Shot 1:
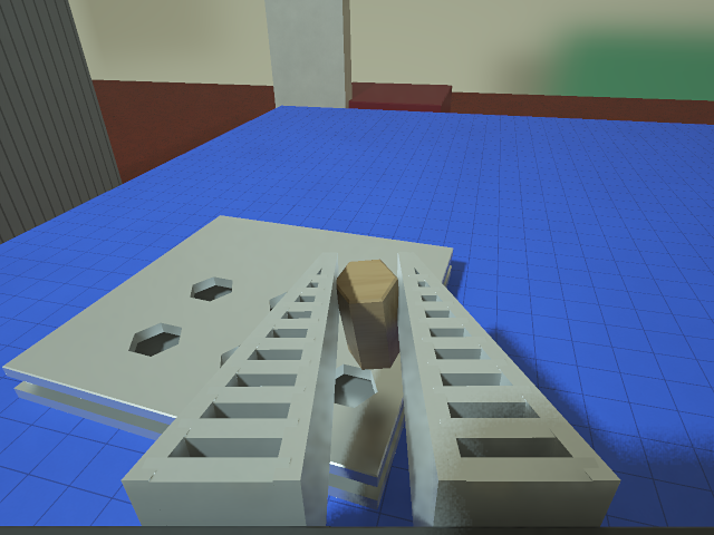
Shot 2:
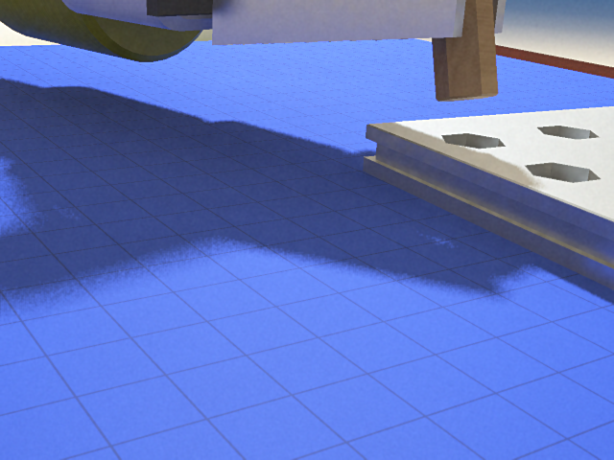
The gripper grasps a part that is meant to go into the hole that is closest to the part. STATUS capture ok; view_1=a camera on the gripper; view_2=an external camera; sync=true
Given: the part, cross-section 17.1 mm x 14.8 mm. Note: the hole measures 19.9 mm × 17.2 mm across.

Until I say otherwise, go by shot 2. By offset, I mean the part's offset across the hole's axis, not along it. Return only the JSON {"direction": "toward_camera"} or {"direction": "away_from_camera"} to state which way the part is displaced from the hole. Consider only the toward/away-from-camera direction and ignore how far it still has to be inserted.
{"direction": "toward_camera"}
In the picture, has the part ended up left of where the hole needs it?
Yes
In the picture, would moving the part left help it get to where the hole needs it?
No
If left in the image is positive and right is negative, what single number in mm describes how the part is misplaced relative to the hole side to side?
+3.0 mm
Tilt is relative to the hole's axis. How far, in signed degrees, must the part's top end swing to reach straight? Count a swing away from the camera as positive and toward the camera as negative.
-13°
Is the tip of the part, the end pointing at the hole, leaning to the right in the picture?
Yes
